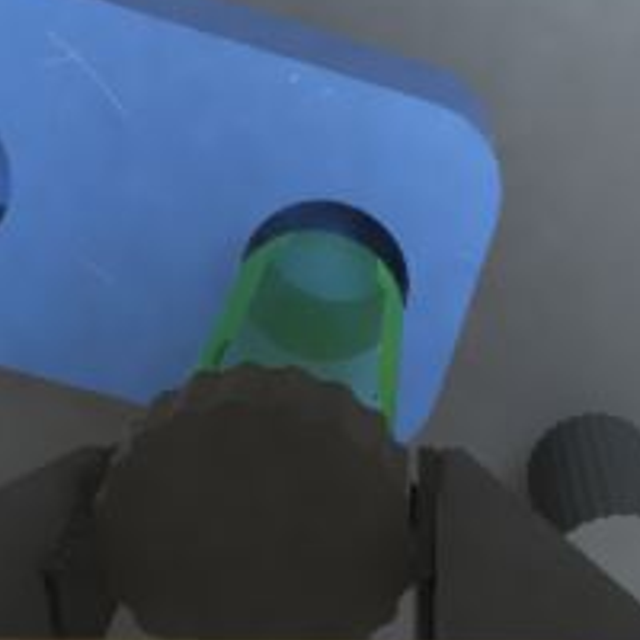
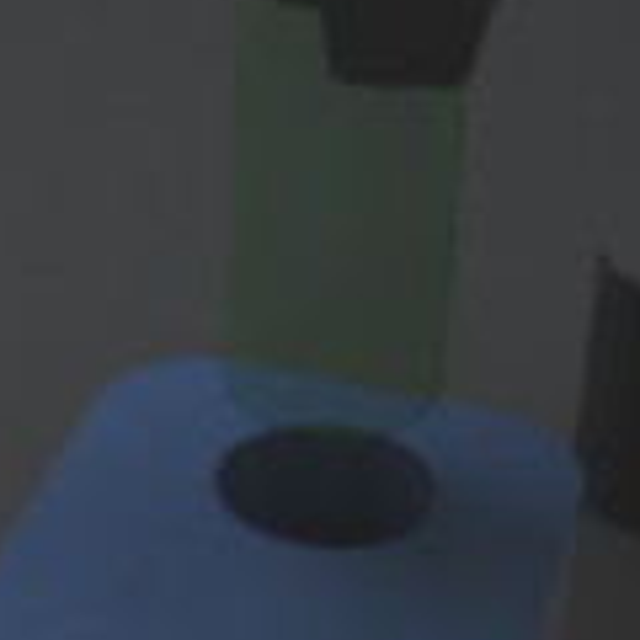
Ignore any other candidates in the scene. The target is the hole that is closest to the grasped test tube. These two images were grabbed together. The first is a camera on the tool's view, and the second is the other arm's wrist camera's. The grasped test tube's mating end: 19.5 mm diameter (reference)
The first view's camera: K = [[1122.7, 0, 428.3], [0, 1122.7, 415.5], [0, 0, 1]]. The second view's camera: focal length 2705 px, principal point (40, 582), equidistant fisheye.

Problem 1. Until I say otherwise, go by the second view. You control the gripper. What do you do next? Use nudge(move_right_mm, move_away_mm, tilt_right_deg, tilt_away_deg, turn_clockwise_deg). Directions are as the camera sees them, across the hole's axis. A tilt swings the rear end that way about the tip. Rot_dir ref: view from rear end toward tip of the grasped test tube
nudge(0.3, -0.1, 0, 0, 0)
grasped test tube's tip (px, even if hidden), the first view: (317, 311)
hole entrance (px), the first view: (324, 283)
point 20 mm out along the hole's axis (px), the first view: (306, 348)
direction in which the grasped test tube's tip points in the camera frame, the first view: [0.01, -0.45, 0.89]
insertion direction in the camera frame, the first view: [0.01, -0.45, 0.89]
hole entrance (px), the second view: (327, 484)
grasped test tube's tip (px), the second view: (330, 387)
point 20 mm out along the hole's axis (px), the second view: (341, 292)
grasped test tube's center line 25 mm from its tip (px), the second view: (348, 134)
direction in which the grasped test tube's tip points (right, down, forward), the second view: [0.00, 0.81, 0.58]
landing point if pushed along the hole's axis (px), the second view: (323, 482)
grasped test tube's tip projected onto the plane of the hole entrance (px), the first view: (325, 281)
